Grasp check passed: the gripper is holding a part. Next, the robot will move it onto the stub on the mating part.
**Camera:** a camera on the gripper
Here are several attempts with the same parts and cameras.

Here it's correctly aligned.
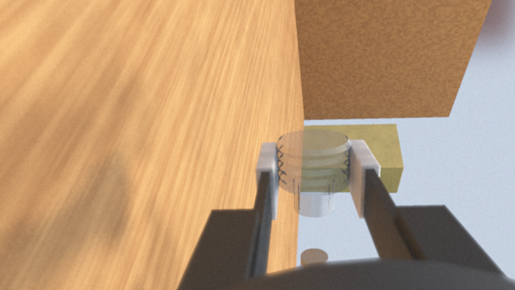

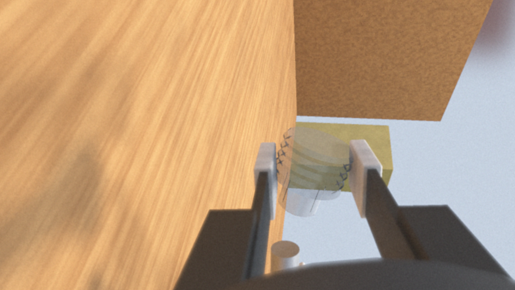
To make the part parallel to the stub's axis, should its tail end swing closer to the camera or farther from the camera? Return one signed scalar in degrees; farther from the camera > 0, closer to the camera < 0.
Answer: 2.3

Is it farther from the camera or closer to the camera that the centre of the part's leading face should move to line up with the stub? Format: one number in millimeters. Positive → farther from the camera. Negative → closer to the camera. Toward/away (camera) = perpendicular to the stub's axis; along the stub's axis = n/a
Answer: -7.1
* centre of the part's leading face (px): x=296, y=205

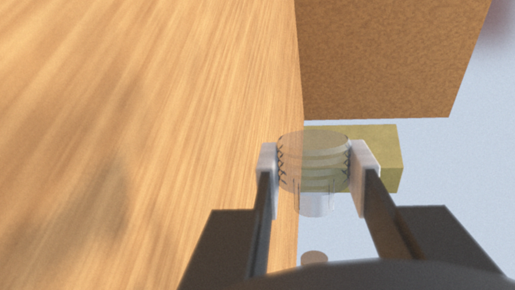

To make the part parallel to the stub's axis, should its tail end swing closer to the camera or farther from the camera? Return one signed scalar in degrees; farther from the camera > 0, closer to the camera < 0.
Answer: 0.0

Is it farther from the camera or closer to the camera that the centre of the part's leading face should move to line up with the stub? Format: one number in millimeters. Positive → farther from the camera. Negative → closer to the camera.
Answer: 0.0
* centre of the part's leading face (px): x=313, y=207

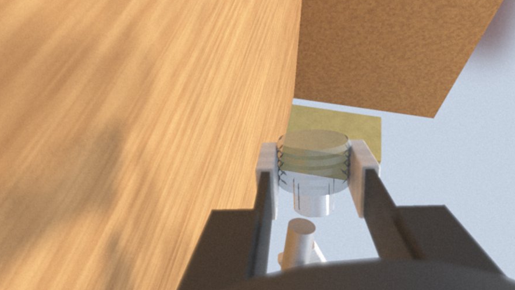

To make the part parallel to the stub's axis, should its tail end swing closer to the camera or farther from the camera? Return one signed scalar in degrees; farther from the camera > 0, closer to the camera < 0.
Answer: -2.1

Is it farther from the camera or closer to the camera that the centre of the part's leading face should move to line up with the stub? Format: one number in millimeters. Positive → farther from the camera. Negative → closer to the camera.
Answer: 2.2
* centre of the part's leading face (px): x=313, y=207

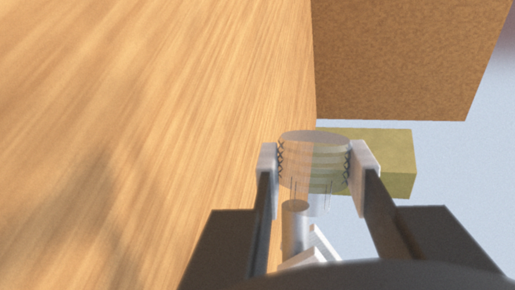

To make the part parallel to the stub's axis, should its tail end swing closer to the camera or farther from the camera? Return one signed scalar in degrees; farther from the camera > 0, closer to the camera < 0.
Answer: -2.4

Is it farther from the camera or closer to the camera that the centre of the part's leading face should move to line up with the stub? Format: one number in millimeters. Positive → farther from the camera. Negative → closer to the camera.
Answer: 6.5
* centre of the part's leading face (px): x=309, y=208

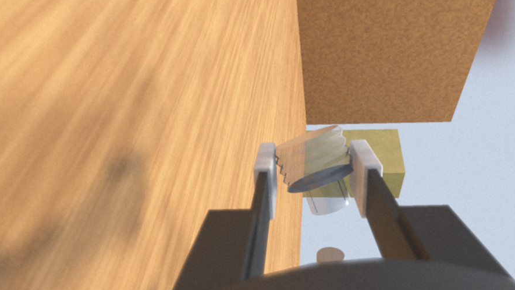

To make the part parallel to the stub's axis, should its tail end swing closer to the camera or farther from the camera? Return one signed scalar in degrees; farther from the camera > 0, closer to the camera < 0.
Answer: -8.4

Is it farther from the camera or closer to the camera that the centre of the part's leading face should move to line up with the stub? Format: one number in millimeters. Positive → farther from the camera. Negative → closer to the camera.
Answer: 4.1
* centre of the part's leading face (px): x=331, y=206

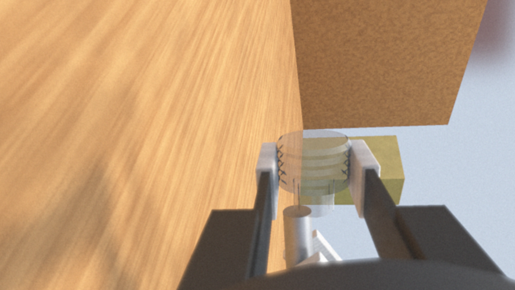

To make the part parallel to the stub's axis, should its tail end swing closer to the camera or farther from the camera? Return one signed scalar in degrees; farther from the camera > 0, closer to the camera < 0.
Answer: 2.9

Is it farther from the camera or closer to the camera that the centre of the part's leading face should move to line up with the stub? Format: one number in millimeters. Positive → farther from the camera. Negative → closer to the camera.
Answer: 1.6
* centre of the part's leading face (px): x=313, y=207

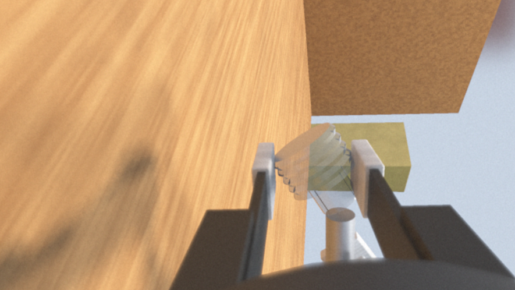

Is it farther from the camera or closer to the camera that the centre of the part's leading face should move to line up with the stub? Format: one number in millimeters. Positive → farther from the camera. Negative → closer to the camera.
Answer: 0.0
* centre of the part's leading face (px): x=340, y=202
